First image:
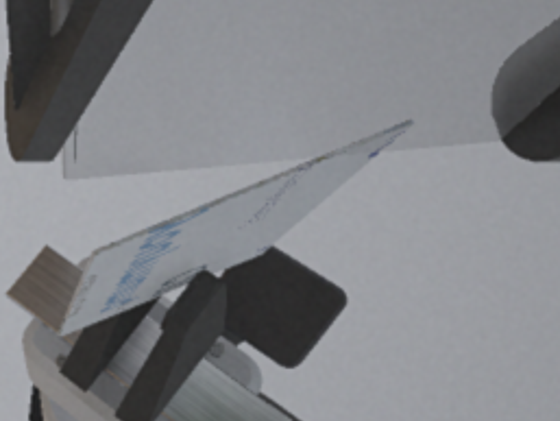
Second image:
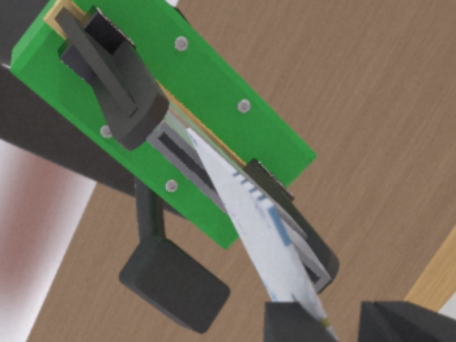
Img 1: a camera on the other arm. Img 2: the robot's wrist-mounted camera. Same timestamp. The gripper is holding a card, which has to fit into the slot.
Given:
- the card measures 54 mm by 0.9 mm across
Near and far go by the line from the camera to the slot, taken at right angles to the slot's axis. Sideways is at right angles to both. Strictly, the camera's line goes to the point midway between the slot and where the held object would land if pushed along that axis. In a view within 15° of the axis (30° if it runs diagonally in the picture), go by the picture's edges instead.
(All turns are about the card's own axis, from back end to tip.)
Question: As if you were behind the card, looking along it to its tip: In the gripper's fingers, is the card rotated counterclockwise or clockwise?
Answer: Counterclockwise
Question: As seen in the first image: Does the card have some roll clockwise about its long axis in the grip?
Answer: Yes
